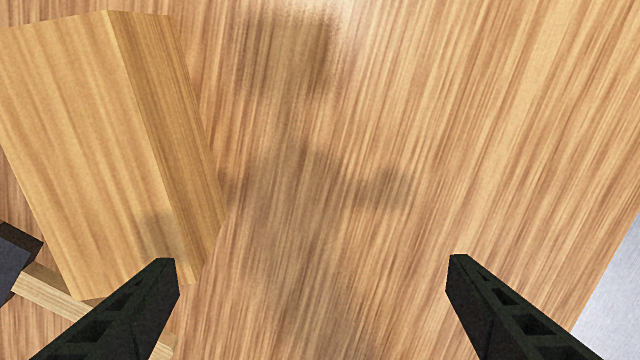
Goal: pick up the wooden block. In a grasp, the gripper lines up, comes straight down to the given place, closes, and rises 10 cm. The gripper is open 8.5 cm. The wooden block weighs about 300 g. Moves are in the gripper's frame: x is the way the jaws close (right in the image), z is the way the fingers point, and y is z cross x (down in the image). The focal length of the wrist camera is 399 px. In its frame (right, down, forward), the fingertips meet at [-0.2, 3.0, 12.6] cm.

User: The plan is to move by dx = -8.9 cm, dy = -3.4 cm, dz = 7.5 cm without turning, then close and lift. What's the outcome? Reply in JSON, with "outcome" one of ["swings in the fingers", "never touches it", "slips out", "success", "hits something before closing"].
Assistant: {"outcome": "success"}

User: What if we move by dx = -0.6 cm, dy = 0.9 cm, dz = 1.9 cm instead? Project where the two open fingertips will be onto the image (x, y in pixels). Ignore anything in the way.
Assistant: [179, 267] and [411, 264]
